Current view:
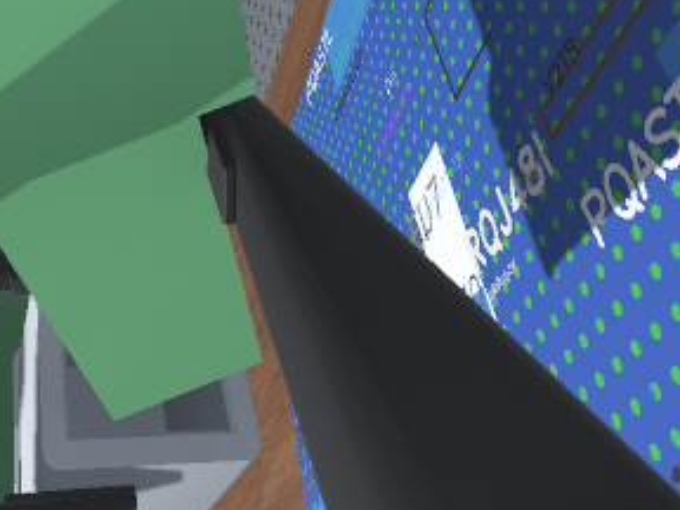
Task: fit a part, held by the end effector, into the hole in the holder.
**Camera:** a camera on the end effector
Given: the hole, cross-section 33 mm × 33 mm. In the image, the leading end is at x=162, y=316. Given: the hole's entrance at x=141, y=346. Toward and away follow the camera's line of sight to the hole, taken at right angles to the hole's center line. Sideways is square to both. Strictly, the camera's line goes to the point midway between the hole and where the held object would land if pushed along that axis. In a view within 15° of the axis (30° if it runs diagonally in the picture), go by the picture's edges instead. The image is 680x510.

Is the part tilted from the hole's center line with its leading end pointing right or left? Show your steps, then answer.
Leading end at x=162, y=316
50 mm back along its center line: x=102, y=178
If it were straight, that would be at x=224, y=176
The difference has a component of 109.5 px left
At about 6.59 px/mm, that's 109.5 / 6.59 = 16.6 mm
Its back end leans asin(16.6 / 50) = 19° that way, so its leading end points right
So: right
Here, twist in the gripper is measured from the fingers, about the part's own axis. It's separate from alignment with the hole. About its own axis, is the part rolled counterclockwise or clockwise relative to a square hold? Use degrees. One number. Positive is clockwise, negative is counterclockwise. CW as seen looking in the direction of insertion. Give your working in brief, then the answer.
Across its leading end, its midline runs from x=93, y=343 to x=231, y=289
Square in the fingers, that would run from x=90, y=330 to x=235, y=302
So it's rolled about 11° counterclockwise
So: -11
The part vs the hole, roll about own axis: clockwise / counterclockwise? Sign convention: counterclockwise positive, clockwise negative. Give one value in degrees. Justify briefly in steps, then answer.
Across its leading end, its midline runs from x=93, y=343 to x=231, y=289
Matched to the hole, that would run from x=90, y=330 to x=235, y=302
So it's rolled about 11° counterclockwise
So: 11
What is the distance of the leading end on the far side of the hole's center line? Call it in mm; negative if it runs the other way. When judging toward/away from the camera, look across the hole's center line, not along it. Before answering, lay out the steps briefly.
Leading end at x=162, y=316, hole at x=141, y=346
Gap along the axis ≈ 20.9 mm
Pushed straight in, it lands at x=143, y=358
Its miss has a component of 9.4 px towards the camera
Scale that way ≈ 4.59 px/mm
Offset = 9.4 / 4.59 = 2.0 mm
So: -2.0
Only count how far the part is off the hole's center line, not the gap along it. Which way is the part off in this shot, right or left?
It's off to the right.
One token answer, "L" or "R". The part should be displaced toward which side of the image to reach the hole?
L
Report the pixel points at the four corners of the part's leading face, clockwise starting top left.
x=74, y=276, x=203, y=226, x=262, y=361, x=114, y=421
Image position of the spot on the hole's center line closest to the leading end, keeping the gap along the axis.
x=159, y=303
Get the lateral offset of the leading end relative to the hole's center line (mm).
2.5
